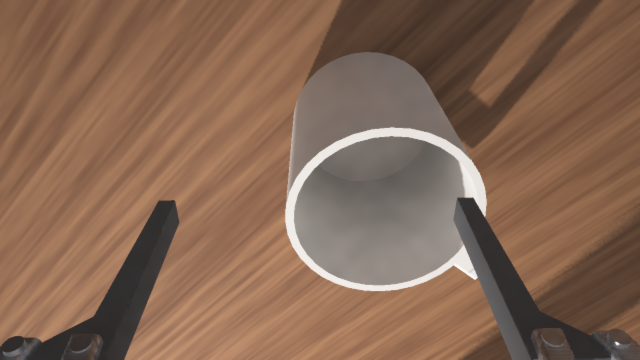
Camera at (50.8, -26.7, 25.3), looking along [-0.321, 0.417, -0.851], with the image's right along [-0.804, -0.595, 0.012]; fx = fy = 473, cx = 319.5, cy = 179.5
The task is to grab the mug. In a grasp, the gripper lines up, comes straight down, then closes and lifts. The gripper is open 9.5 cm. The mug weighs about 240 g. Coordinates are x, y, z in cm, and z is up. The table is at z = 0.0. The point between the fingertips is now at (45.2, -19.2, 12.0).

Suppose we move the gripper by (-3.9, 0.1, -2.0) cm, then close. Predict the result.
The fingers miss it, and close on air.

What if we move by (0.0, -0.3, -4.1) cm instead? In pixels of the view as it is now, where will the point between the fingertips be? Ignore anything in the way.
(319, 149)

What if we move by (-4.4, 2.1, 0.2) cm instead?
(374, 303)
